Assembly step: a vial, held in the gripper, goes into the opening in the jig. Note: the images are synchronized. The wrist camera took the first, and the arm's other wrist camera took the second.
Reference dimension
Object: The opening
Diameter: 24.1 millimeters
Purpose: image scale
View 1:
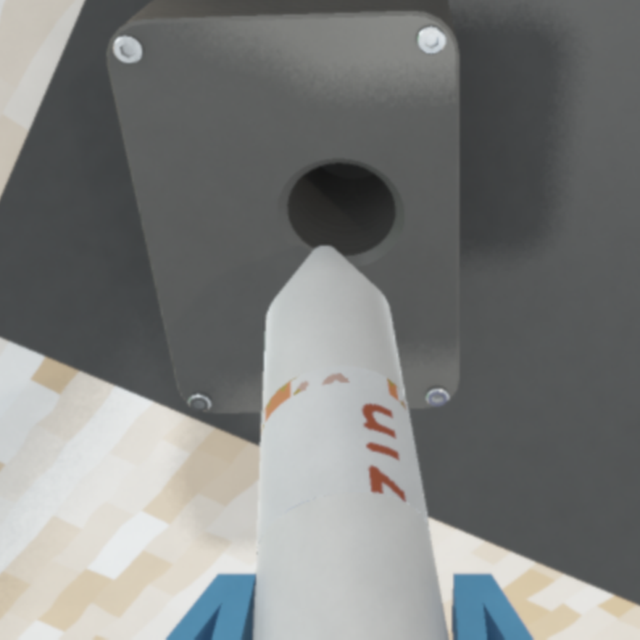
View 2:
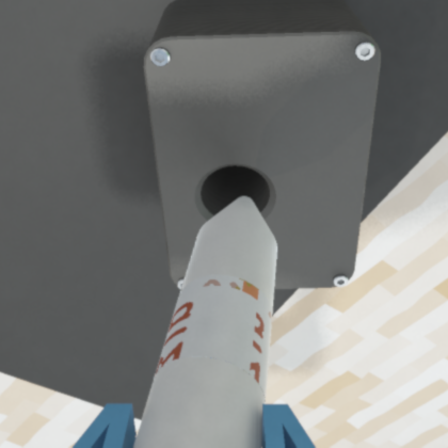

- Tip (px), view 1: (324, 257)
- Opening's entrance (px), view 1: (340, 215)
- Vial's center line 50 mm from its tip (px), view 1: (337, 448)
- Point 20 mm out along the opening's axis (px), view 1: (333, 267)
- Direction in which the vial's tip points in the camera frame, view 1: [-0.14, -0.47, 0.87]
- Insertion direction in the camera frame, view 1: [0.00, -0.44, 0.90]
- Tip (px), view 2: (244, 203)
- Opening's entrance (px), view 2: (235, 197)
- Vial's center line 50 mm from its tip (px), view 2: (220, 329)
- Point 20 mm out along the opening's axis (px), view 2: (235, 237)
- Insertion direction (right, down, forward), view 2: [0.00, -0.49, 0.87]
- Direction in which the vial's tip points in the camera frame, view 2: [0.14, -0.45, 0.88]
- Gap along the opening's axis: 9.2 mm
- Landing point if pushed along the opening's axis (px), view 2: (244, 186)
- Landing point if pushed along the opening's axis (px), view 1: (328, 233)
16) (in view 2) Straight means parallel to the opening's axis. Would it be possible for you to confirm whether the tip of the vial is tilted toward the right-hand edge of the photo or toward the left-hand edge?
It is tilted toward the right-hand edge.
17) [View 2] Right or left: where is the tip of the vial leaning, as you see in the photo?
right
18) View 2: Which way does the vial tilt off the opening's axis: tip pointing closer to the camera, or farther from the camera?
Farther
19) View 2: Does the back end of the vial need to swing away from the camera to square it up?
Yes
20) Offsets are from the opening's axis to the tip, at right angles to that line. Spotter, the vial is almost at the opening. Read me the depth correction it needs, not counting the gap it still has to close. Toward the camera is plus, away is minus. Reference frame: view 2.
-4.6 mm
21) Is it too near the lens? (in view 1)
No
